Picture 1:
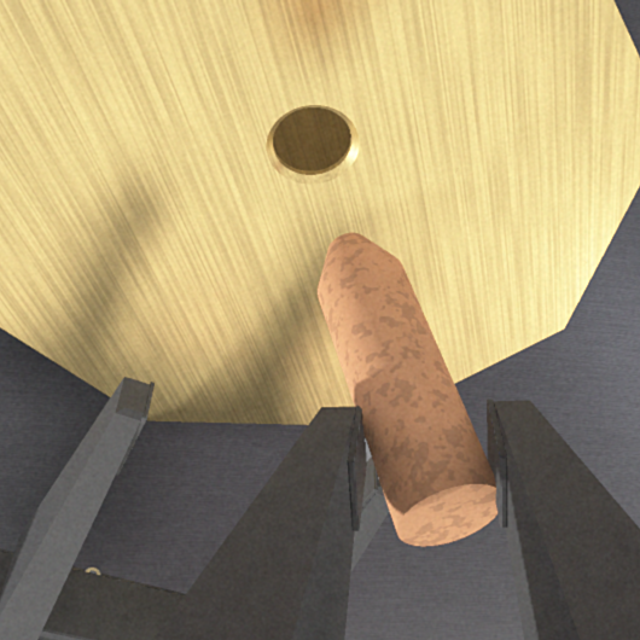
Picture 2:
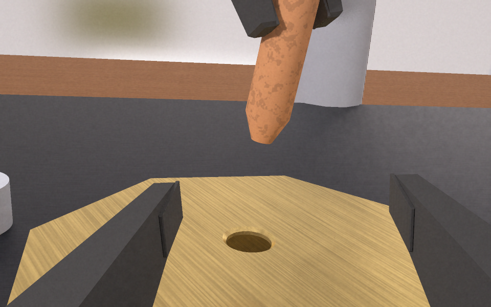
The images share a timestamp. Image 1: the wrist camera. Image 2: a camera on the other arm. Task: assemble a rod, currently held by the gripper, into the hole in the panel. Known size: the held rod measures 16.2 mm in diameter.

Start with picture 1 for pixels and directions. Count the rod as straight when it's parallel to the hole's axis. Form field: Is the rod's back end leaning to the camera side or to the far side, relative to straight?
The back end leans 2° to the far side.
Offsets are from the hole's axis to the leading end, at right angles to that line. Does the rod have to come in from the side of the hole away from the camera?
No
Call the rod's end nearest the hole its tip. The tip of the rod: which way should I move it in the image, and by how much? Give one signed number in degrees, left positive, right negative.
-8°
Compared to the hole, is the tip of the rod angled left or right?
Left.
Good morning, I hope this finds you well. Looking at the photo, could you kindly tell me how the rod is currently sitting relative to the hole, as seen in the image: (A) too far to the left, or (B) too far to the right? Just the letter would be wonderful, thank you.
B
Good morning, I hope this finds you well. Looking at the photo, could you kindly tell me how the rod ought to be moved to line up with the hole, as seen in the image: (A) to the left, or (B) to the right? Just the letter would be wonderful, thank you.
A
